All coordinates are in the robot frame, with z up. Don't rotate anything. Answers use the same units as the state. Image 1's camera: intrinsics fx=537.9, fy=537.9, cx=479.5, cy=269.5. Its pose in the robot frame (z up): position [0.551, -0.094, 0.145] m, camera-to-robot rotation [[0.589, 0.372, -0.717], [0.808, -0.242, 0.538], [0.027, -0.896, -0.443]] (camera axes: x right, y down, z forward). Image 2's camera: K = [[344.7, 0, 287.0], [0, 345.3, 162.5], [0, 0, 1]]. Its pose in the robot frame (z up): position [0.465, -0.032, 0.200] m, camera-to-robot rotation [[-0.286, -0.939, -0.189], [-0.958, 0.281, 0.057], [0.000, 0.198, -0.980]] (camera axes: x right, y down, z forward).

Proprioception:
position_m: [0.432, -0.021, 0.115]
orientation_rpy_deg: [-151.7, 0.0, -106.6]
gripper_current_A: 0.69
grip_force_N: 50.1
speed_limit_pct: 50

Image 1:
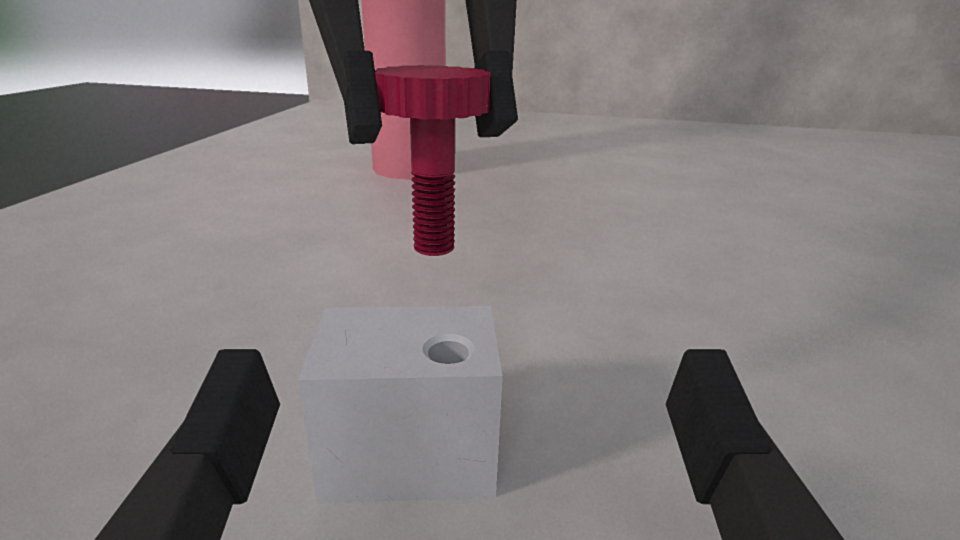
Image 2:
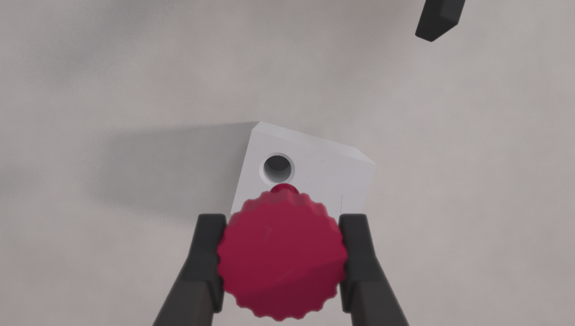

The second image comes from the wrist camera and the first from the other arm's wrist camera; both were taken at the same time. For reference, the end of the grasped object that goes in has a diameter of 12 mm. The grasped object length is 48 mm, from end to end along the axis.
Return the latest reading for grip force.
50.1 N

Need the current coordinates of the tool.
[0.432, -0.021, 0.115]

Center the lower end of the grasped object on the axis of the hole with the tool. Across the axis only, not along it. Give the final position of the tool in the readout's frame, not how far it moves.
[0.436, -0.019, 0.115]

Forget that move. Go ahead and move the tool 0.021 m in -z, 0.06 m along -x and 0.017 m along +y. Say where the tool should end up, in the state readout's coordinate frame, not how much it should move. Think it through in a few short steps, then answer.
Now at [0.432, -0.021, 0.115]
Move by [-0.060, 0.017, -0.021]
x: 0.432 - 0.060 = 0.372
y: -0.021 + 0.017 = -0.004
z: 0.115 - 0.021 = 0.094
Answer: [0.372, -0.004, 0.094]
